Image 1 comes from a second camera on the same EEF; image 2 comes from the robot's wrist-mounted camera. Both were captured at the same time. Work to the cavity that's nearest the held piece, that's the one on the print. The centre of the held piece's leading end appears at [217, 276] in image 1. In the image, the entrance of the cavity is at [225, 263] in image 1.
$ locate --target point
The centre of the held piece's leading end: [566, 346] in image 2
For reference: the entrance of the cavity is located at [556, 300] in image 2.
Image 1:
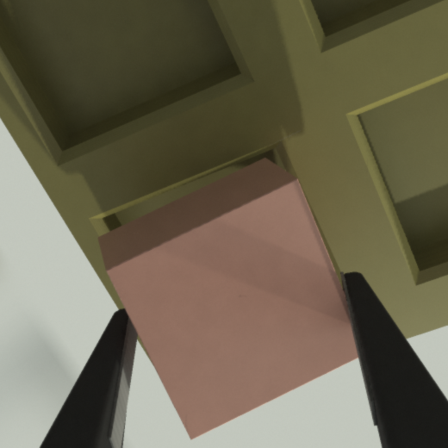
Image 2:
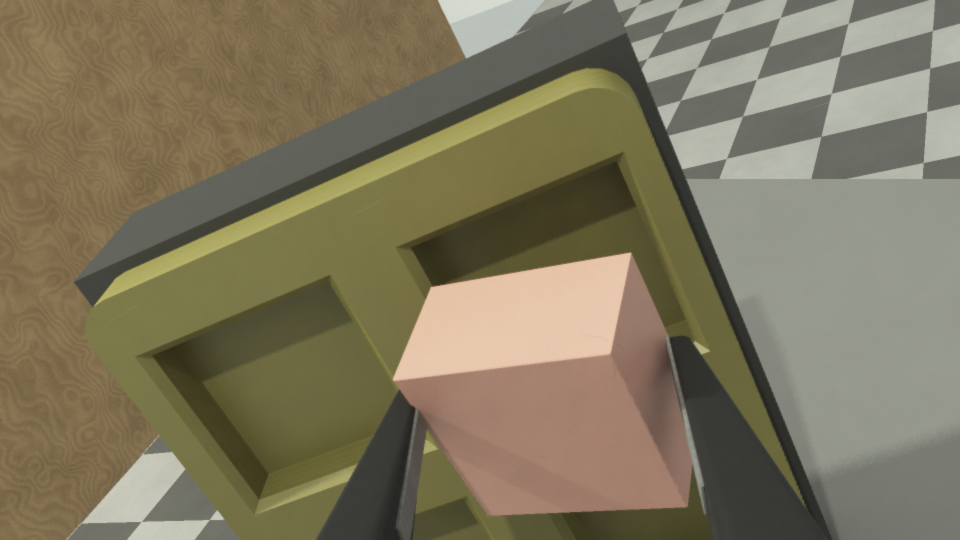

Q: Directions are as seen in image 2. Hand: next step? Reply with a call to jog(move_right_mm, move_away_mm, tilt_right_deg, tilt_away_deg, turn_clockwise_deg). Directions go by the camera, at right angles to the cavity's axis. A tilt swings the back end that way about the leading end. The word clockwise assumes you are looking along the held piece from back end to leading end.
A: jog(-1.4, -3.7, 14, -14, -3)

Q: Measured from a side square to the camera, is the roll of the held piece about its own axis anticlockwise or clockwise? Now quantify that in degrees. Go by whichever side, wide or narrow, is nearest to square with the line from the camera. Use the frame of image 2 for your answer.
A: anticlockwise, 31°

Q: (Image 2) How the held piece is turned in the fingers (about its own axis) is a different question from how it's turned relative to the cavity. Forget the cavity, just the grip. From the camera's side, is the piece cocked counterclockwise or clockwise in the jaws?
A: counterclockwise

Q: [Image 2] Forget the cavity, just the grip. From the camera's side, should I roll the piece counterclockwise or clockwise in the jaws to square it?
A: clockwise
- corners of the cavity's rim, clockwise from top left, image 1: [100, 222], [276, 151], [345, 302], [181, 359]
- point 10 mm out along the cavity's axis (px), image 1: [225, 287]
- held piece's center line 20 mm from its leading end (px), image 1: [239, 307]
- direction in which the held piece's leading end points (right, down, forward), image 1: [-0.16, -0.24, 0.96]
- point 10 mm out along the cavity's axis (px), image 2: [557, 327]
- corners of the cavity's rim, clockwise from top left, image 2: [409, 252], [617, 165], [697, 346], [503, 417]
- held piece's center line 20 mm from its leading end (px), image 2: [545, 430]
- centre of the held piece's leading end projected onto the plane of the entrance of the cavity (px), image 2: [564, 316]
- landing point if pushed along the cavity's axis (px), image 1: [218, 249]
